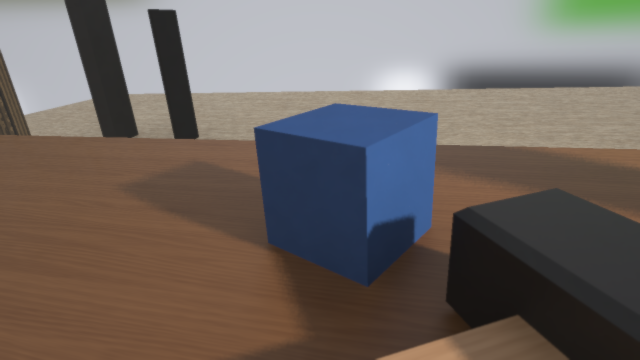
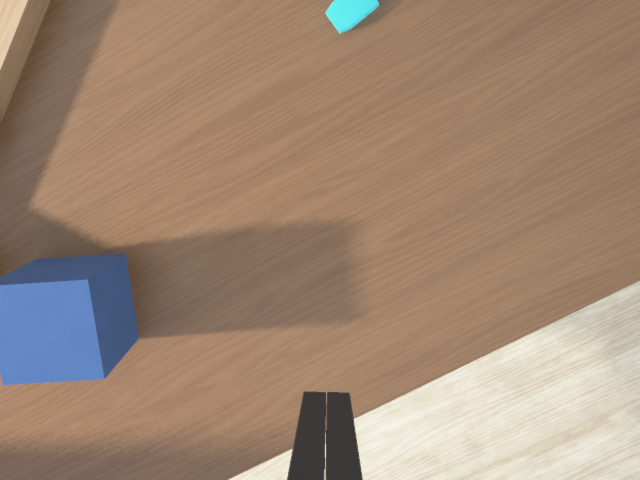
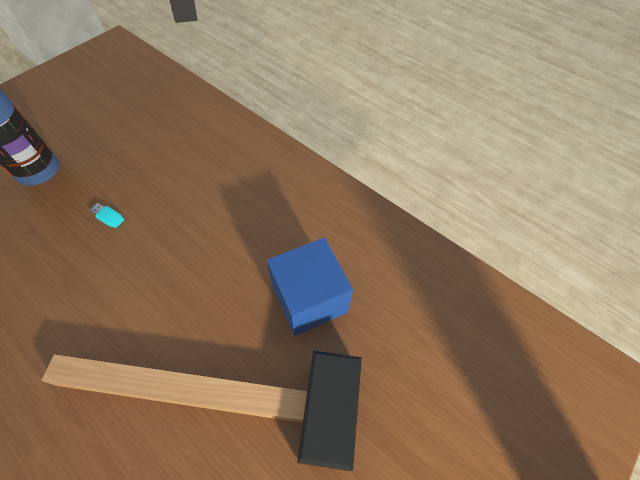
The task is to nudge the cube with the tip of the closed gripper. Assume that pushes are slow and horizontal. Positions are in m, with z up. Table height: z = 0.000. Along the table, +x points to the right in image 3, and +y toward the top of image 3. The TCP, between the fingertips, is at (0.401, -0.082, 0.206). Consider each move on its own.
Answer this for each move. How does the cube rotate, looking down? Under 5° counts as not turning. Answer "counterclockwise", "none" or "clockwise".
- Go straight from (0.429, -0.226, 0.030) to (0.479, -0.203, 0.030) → clockwise
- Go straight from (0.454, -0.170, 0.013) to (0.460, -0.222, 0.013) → counterclockwise
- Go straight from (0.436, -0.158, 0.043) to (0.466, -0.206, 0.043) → counterclockwise
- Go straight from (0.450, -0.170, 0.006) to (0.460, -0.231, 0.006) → counterclockwise
